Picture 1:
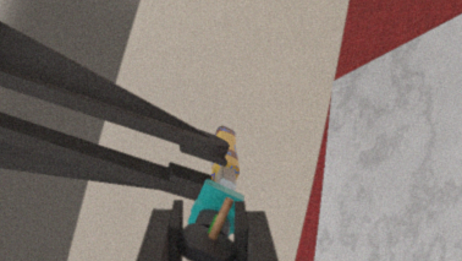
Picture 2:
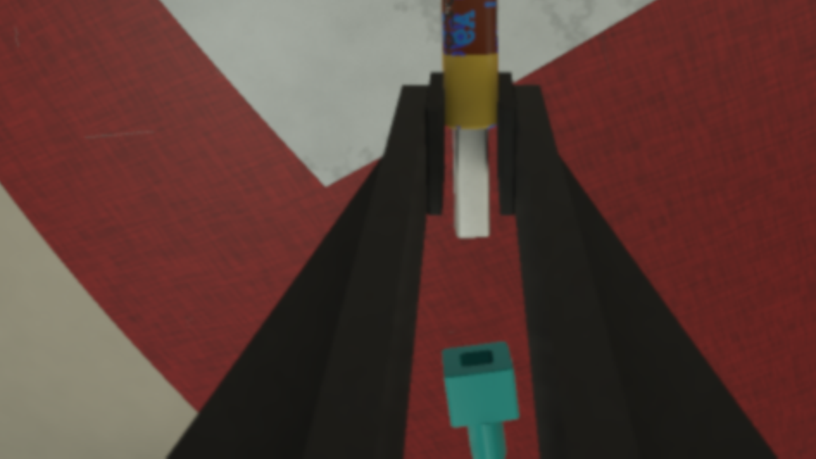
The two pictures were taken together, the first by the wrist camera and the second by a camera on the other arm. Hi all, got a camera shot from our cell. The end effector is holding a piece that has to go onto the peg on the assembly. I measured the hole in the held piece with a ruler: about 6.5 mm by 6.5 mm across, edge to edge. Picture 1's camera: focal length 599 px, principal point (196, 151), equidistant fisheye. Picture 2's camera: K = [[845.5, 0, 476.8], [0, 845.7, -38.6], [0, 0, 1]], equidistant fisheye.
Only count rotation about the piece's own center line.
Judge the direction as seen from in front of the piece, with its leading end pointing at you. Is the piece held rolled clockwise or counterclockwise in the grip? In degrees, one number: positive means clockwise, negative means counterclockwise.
-23
